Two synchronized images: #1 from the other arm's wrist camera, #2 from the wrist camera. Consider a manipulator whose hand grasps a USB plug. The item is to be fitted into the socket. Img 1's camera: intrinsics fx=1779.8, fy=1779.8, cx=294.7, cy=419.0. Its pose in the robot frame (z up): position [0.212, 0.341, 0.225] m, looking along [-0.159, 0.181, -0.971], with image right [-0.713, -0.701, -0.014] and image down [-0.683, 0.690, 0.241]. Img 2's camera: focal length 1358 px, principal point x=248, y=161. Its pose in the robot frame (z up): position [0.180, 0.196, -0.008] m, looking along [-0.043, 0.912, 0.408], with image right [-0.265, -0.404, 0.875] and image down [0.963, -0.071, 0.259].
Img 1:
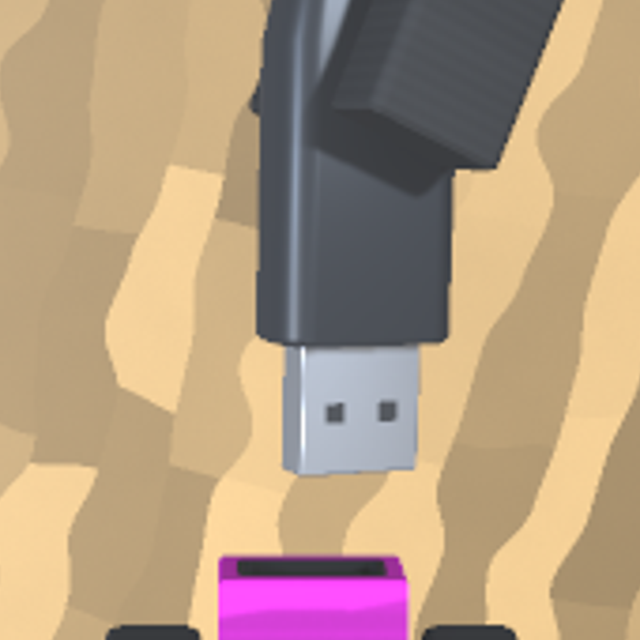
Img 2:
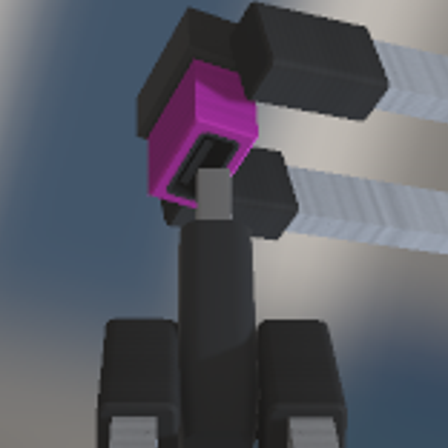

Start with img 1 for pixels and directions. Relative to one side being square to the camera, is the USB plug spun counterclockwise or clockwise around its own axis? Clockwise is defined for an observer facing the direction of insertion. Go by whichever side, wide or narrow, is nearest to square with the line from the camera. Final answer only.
Counterclockwise
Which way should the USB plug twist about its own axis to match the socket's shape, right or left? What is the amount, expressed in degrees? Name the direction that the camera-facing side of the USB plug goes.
23° left
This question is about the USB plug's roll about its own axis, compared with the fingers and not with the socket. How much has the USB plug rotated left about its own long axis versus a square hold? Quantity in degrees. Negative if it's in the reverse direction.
0
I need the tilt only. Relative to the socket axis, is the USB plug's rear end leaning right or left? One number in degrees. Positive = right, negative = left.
1
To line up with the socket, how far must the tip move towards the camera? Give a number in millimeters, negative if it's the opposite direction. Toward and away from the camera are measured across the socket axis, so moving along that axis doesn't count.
0.4
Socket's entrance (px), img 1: x=311, y=567
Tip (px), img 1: x=349, y=469
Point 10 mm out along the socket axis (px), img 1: x=312, y=462
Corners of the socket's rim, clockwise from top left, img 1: x=244, y=560, x=376, y=560, x=380, y=574, x=244, y=574
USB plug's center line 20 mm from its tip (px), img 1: x=354, y=253
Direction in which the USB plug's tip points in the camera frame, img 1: [-0.02, 0.99, 0.15]
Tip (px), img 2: x=212, y=198
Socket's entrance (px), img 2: x=202, y=167
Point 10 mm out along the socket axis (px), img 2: x=204, y=217
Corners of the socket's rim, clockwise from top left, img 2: x=204, y=134, x=236, y=144, x=200, y=199, x=169, y=190
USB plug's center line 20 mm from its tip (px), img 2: x=214, y=307
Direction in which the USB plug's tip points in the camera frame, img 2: [-0.03, -0.69, 0.73]
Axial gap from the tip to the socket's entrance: 9.3 mm
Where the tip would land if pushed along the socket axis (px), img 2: x=210, y=152
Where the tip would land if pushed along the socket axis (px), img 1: x=347, y=566
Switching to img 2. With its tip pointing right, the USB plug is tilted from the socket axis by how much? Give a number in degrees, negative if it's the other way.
1
